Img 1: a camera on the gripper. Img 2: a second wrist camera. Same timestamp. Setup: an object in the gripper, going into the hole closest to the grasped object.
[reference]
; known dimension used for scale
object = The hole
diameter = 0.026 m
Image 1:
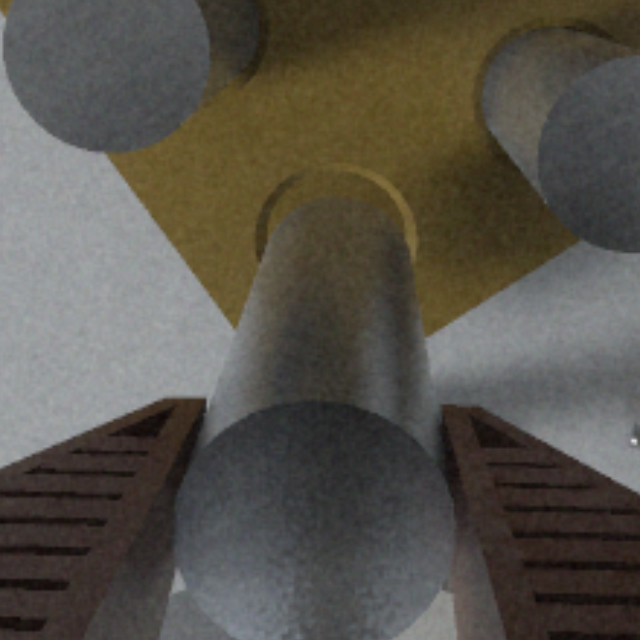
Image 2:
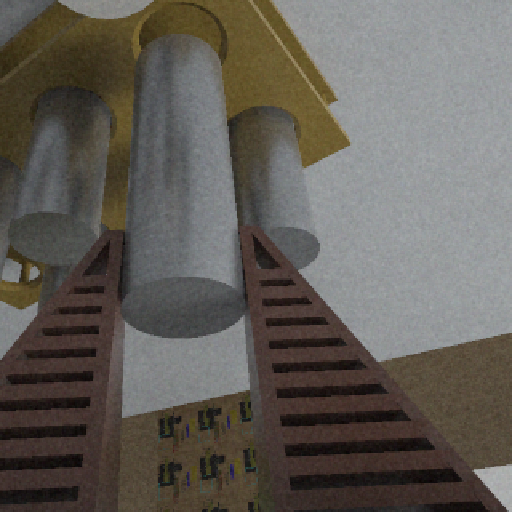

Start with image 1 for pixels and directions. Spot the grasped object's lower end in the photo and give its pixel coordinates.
(337, 269)

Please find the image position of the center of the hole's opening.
(335, 241)

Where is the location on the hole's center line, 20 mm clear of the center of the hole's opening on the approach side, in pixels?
(332, 276)

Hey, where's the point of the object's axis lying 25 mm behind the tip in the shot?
(333, 320)

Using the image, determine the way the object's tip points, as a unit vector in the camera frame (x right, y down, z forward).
[-0.02, -0.17, 0.98]

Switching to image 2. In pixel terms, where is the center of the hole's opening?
(180, 47)

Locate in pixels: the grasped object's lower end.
(178, 72)

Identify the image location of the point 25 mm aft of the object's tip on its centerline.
(179, 129)

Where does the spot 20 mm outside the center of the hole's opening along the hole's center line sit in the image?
(181, 87)

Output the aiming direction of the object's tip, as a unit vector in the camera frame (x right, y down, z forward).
[-0.05, -0.79, 0.62]

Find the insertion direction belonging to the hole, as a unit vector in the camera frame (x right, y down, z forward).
[-0.05, -0.78, 0.63]

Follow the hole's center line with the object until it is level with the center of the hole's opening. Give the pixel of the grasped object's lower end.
(178, 45)

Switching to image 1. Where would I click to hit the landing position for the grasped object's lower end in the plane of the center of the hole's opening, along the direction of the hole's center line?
(339, 245)
